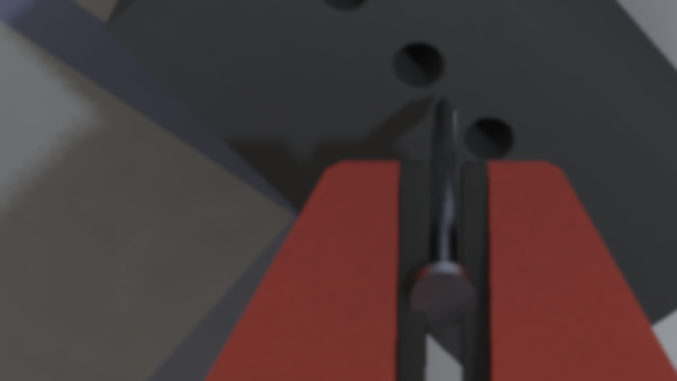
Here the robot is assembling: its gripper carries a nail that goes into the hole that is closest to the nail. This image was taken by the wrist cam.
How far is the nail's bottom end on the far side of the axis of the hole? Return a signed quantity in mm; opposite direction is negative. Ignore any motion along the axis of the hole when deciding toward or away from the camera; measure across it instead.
1.9

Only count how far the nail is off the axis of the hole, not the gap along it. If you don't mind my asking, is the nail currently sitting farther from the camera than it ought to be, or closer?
farther

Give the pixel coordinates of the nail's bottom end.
(443, 97)

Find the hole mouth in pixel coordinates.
(418, 66)

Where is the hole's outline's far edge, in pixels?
(417, 88)

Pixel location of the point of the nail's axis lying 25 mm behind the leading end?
(443, 288)

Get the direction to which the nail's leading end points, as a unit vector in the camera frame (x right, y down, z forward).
[0.00, -0.47, 0.88]

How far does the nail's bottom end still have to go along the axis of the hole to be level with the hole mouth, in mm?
1.3 mm

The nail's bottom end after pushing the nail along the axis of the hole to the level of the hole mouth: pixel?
(443, 89)
